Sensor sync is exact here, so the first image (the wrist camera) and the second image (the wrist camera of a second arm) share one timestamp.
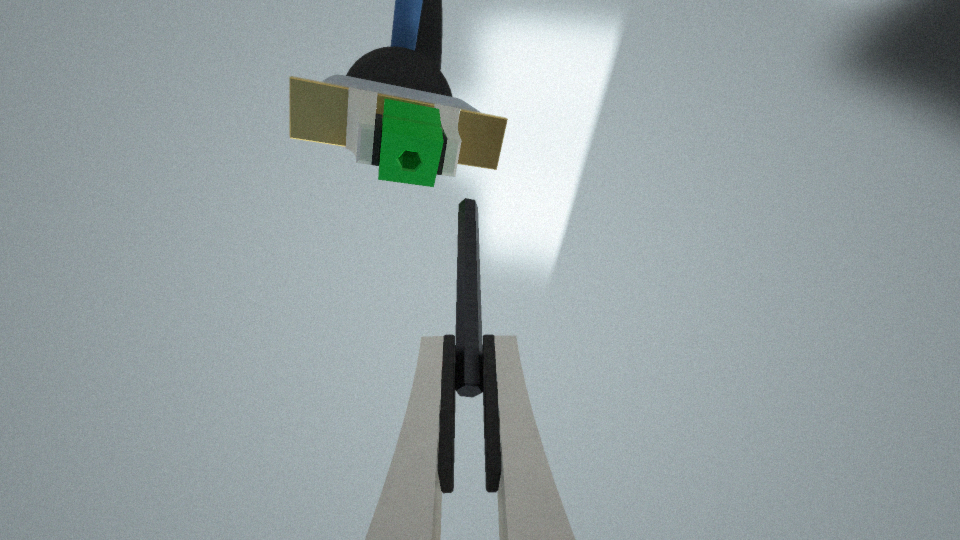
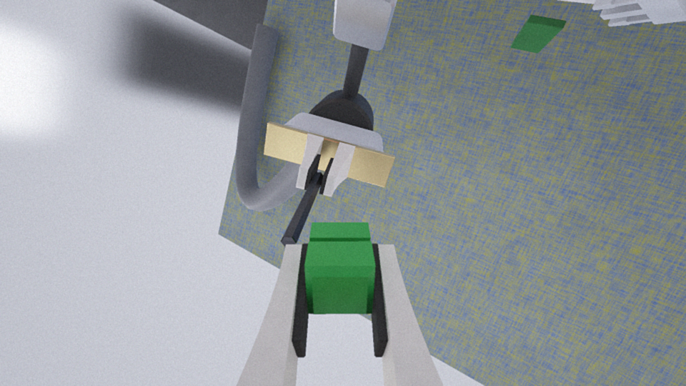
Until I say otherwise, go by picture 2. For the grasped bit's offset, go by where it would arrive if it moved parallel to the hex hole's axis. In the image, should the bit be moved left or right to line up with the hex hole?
Right
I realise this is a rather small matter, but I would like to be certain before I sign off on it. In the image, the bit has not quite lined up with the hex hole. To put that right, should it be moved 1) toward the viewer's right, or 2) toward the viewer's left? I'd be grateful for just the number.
1
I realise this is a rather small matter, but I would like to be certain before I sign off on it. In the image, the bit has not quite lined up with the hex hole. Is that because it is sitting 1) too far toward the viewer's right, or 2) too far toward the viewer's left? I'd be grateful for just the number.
2
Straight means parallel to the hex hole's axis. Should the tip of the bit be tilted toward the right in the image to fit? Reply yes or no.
yes
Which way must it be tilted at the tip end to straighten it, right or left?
right
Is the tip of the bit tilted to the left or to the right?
The tip is tilted to the left.
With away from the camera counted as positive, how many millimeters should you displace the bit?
-10 mm
